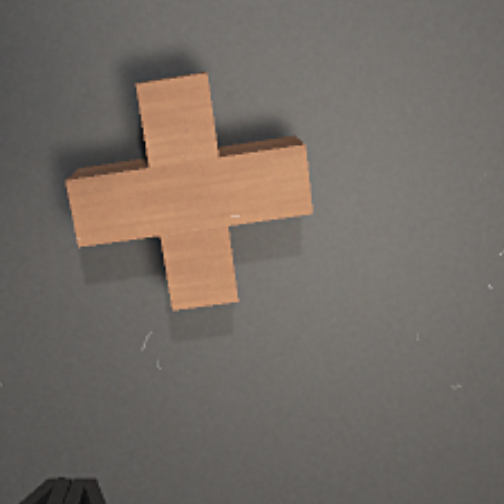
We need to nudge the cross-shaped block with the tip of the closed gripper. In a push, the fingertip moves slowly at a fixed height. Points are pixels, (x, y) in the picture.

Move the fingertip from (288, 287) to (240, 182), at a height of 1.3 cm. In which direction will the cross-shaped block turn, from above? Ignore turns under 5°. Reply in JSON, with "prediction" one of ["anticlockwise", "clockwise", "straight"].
{"prediction": "anticlockwise"}

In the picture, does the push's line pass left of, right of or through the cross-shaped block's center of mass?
Right of it

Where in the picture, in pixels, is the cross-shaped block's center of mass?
(189, 189)

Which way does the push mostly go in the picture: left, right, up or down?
up
